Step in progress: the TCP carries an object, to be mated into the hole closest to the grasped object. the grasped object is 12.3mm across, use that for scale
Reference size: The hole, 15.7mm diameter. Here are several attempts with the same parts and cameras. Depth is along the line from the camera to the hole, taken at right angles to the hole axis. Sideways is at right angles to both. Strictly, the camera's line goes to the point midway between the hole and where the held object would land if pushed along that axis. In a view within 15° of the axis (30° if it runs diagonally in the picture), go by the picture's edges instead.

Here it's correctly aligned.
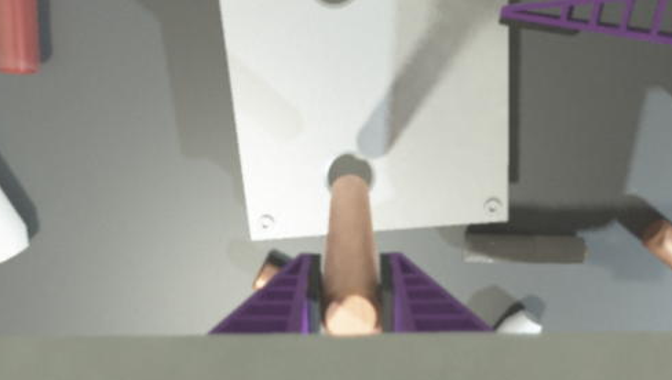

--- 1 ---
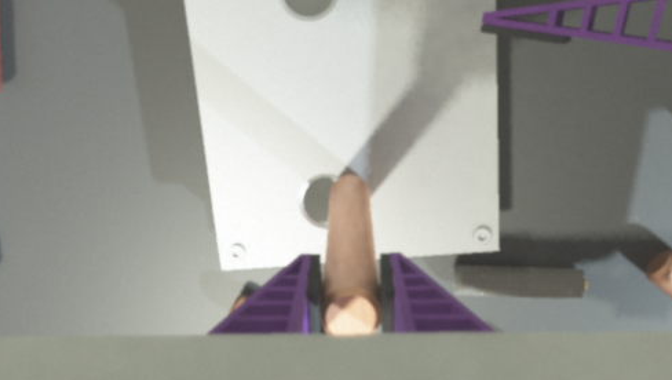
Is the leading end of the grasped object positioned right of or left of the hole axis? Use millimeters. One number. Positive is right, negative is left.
+7.2
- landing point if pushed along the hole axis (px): (349, 192)
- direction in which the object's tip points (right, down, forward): [0.00, -0.36, 0.93]

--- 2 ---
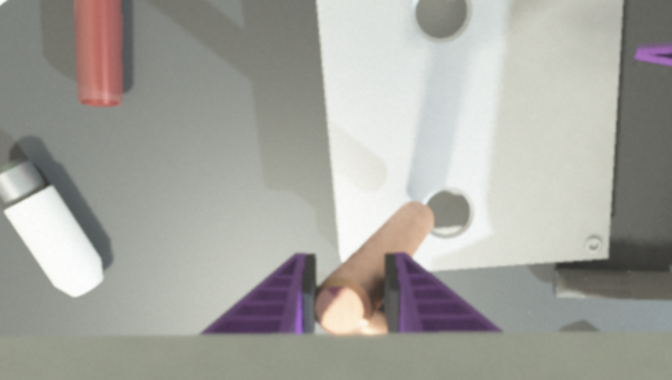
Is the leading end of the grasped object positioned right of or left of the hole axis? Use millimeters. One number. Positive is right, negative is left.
-10.4
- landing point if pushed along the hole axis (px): (411, 208)
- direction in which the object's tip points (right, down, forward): [0.25, -0.24, 0.94]

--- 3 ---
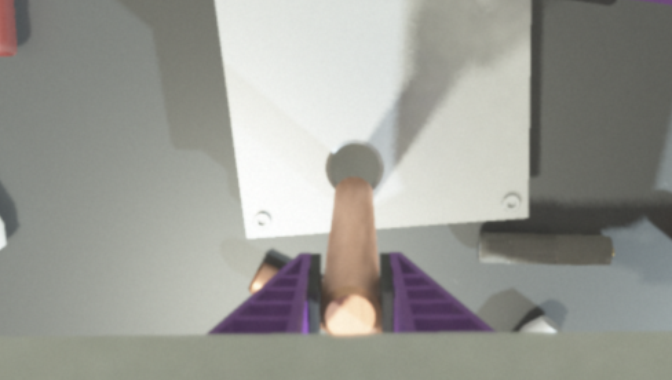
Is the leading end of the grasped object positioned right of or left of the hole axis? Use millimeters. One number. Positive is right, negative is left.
-0.2
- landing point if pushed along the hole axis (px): (353, 194)
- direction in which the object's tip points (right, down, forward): [0.01, -0.35, 0.94]
